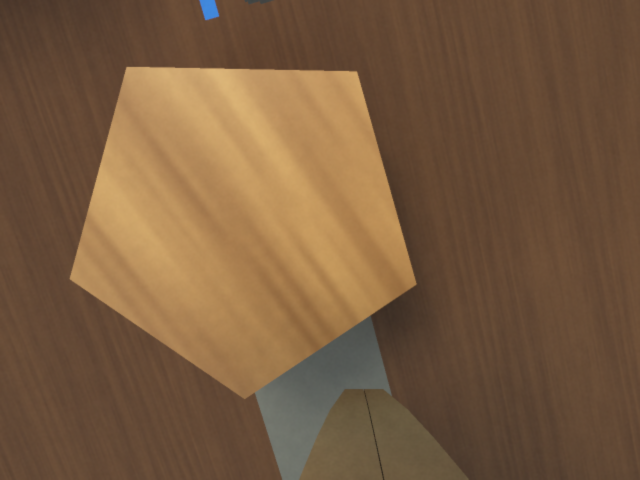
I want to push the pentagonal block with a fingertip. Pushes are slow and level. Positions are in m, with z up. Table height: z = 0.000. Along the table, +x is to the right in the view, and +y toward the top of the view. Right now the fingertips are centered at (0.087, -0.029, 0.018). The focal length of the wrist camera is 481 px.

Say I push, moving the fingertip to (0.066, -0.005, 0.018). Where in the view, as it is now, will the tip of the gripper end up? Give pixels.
(267, 290)

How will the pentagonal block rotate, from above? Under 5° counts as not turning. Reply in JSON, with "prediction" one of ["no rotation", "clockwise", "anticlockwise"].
{"prediction": "clockwise"}
